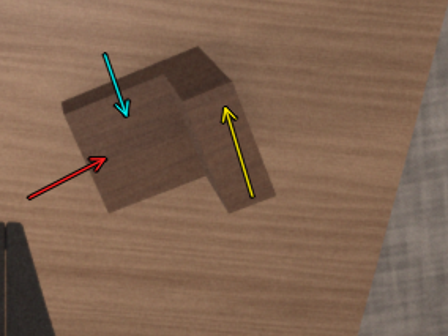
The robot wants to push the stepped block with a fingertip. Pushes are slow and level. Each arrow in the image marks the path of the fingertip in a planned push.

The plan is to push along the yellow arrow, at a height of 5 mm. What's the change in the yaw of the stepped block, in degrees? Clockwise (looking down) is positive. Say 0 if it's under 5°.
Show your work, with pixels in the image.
The push goes from [252, 196] to [225, 108].
In the image, it goes mostly up.
The center of mass is at [176, 131]. Projected to the push's height, it's at [170, 120].
The push's line passes right of the center of mass.
Pushing up, right of the center of mass, turns it counterclockwise.
Answer: -33
